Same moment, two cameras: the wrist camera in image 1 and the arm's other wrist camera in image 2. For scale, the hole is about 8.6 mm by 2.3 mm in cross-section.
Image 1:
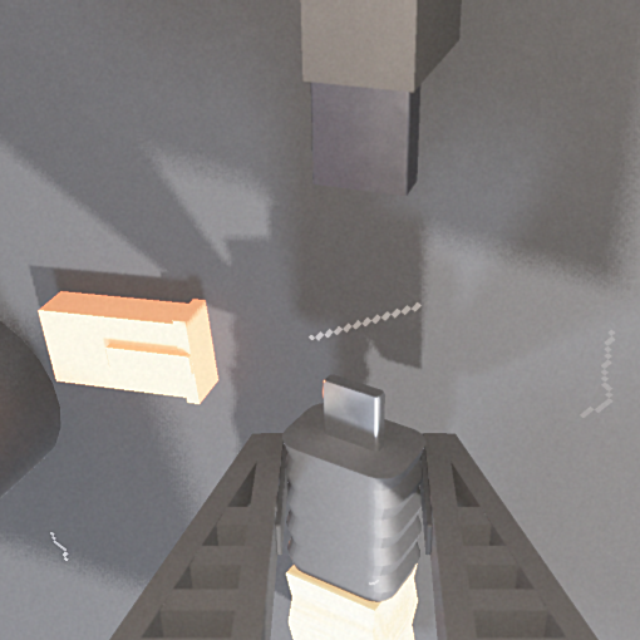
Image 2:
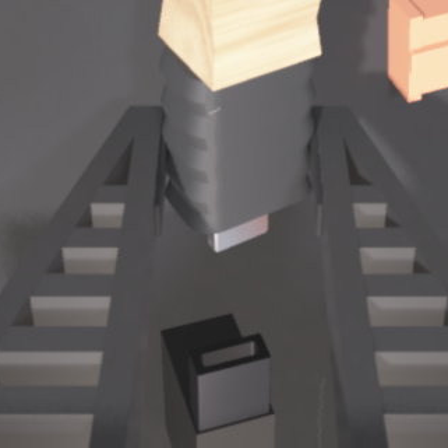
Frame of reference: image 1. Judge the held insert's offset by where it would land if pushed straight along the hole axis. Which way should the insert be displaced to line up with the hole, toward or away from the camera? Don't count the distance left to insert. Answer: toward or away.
away
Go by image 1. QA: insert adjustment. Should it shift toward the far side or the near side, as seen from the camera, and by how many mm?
Far side, 3 mm
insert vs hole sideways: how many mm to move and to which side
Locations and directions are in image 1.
1 mm, right
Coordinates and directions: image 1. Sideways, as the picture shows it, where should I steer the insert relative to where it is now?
Further right
